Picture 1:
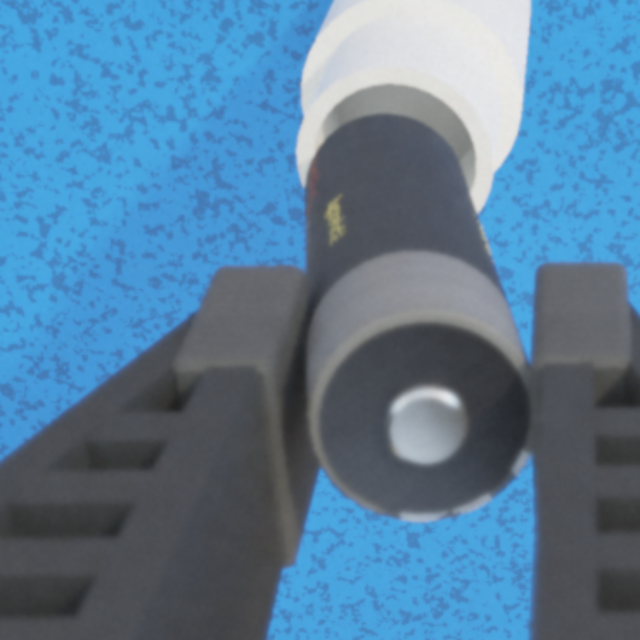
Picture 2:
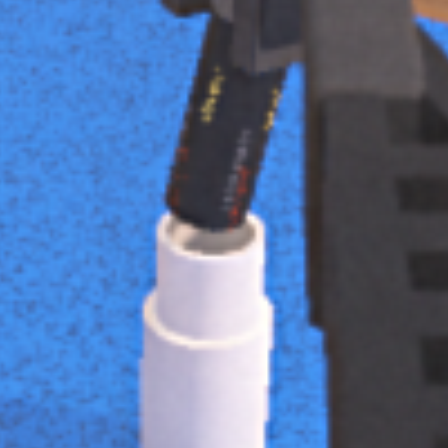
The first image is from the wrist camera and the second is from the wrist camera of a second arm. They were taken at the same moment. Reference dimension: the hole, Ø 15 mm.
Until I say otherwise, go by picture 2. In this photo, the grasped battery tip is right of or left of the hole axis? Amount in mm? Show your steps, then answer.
Tip at (205, 207), hole at (211, 230)
Gap along the axis ≈ 4.6 mm
Pushed straight in, it lands at (204, 230)
Its miss has a component of 6.4 px left
Scale that way ≈ 5.99 px/mm
Offset = 6.4 / 5.99 = 1.1 mm
=> Left, 1.1 mm

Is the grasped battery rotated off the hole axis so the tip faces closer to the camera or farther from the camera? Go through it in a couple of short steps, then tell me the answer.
If it were straight, the grasped battery would be seen about 59° from end-on
It's seen about 55° from end-on
Its rear end leans 59 - 55 = 4° closer to the camera, so its tip points farther from the camera
=> Farther
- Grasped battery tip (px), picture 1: (385, 191)
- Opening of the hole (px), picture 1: (395, 161)
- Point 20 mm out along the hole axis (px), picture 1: (370, 254)
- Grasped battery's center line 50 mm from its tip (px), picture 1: (426, 421)
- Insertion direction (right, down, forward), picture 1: [0.00, -0.50, 0.86]
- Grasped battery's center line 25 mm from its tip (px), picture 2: (238, 82)
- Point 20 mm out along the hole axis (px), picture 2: (215, 125)
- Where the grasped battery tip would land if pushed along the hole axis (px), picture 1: (390, 171)
